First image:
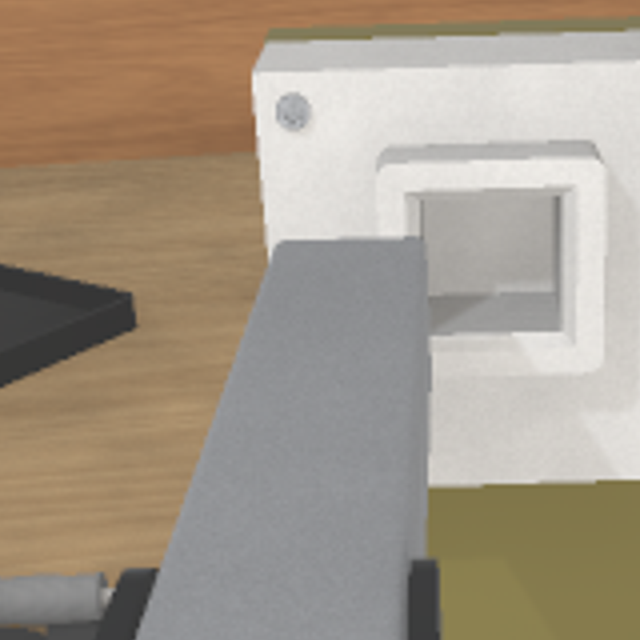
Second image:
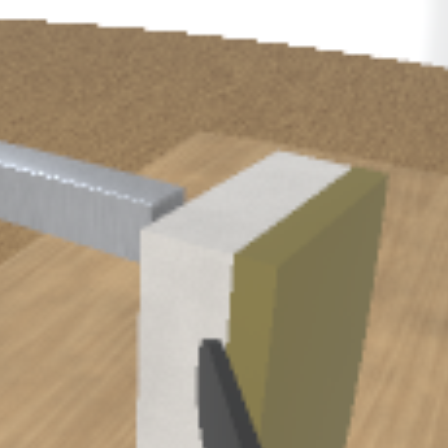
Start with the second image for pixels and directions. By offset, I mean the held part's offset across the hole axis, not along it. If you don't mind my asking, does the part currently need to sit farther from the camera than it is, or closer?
closer
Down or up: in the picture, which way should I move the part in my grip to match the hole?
down
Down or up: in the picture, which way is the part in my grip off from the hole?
up
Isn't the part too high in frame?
Yes
